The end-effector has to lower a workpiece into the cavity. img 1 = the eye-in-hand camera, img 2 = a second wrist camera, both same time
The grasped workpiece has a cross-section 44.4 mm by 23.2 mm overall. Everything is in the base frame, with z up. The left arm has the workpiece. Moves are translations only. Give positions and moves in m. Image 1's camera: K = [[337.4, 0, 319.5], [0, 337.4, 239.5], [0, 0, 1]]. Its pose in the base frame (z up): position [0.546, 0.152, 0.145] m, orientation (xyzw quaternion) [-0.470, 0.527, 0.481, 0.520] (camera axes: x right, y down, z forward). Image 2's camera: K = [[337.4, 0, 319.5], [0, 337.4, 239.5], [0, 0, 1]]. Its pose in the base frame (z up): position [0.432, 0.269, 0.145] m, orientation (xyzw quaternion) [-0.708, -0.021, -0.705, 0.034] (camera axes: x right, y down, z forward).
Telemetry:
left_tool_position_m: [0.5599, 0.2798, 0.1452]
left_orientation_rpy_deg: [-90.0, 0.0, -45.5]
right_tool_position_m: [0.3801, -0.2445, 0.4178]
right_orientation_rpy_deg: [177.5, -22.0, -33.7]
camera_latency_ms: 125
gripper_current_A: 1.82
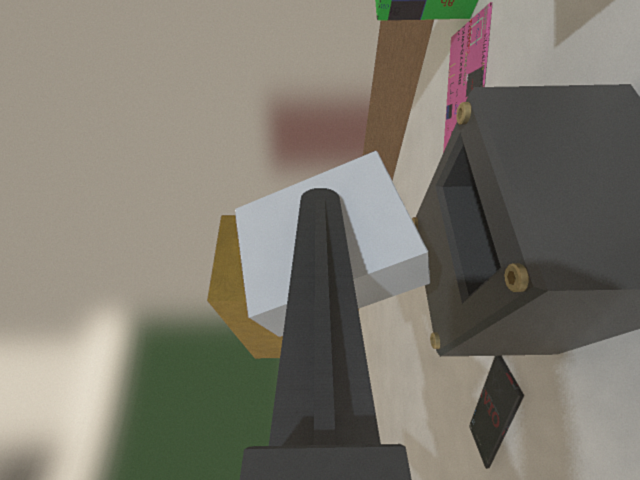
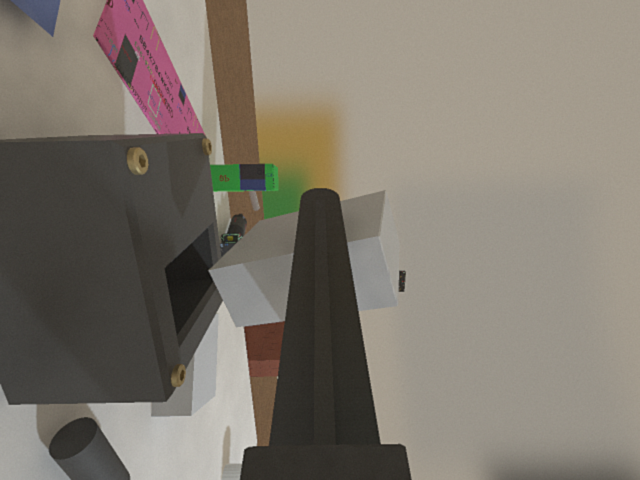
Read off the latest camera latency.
125 ms
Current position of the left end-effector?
[0.5599, 0.2798, 0.1452]
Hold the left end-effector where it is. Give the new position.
[0.5599, 0.2798, 0.1452]
